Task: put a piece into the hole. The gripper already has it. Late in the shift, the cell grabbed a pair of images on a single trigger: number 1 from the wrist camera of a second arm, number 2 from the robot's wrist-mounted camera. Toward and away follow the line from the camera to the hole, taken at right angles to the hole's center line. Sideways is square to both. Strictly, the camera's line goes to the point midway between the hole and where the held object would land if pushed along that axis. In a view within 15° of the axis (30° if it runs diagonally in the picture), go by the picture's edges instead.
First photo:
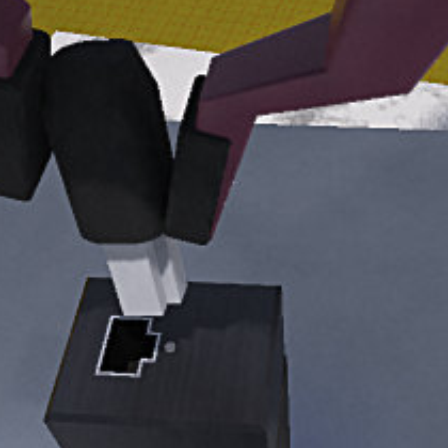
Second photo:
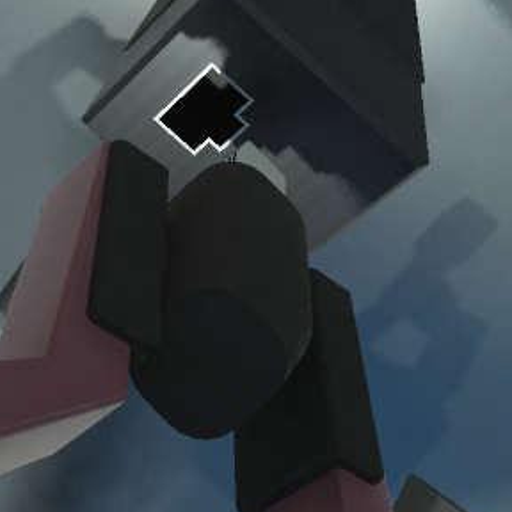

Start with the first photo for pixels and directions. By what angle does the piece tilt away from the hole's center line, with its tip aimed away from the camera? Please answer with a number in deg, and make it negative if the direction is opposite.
-15.0
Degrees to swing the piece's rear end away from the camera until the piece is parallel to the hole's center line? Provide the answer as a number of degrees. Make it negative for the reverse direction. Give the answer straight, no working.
-15.0
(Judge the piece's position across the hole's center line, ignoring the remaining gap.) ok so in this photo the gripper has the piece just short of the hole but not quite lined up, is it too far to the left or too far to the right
too far to the right
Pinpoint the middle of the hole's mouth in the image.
(124, 345)
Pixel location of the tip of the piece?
(153, 295)
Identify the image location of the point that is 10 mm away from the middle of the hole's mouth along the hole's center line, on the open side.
(112, 312)
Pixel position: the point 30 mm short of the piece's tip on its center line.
(108, 125)
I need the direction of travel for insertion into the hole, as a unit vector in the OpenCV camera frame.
[0.03, 0.57, 0.82]
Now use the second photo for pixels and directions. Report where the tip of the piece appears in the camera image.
(234, 188)
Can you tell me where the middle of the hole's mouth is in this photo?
(203, 109)
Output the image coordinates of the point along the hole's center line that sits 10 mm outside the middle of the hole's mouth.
(188, 146)
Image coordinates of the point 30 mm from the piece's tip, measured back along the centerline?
(216, 303)
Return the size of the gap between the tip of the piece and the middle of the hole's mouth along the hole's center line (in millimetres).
13.0 mm
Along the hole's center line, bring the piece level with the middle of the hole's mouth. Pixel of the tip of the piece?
(249, 135)
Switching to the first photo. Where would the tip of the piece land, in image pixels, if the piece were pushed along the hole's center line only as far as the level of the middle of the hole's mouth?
(165, 339)
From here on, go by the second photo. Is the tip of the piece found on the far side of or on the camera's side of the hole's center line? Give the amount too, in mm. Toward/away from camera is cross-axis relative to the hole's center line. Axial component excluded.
far side, 1.5 mm
